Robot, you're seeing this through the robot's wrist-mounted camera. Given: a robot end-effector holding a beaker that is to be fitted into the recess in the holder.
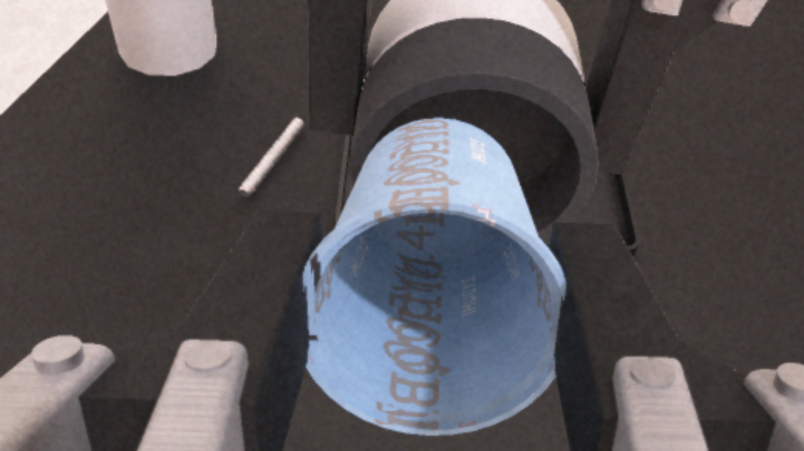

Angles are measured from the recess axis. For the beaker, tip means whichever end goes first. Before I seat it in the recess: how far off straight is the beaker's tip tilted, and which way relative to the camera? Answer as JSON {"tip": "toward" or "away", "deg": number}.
{"tip": "away", "deg": 19}

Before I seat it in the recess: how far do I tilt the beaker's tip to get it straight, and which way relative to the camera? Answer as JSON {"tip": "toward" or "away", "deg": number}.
{"tip": "toward", "deg": 19}

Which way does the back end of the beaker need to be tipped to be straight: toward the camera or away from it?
The back end needs to be tipped away from the camera.

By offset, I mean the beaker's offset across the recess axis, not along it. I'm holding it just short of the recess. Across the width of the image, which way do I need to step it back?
To the right.

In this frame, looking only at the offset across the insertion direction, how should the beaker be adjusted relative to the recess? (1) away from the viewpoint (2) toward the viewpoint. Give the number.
1

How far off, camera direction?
4.9 mm too close to the camera.
